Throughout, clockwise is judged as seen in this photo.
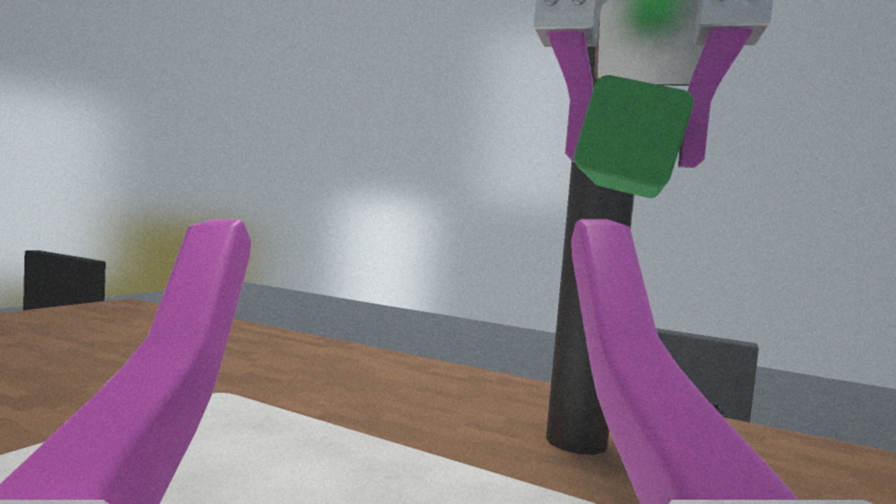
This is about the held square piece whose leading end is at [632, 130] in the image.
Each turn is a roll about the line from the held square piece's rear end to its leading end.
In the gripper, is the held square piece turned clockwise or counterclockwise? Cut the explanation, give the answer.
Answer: clockwise

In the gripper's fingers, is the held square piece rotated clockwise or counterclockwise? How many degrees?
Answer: clockwise, 11.0°
